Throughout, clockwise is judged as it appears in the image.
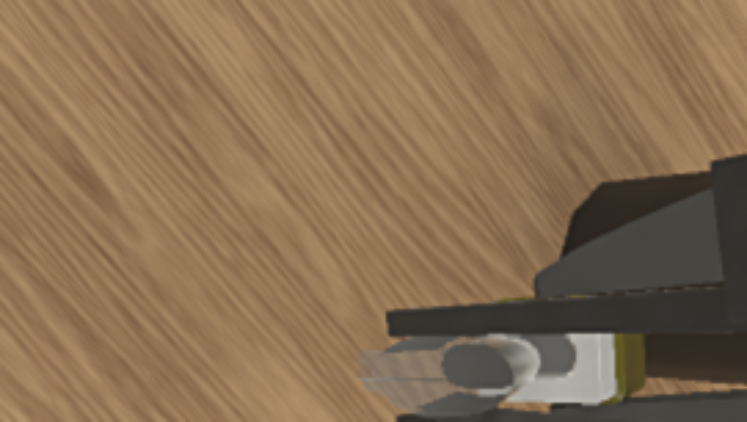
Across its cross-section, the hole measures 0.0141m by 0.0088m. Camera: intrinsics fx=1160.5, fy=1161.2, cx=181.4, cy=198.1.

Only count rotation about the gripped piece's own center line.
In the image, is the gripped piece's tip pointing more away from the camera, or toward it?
Away
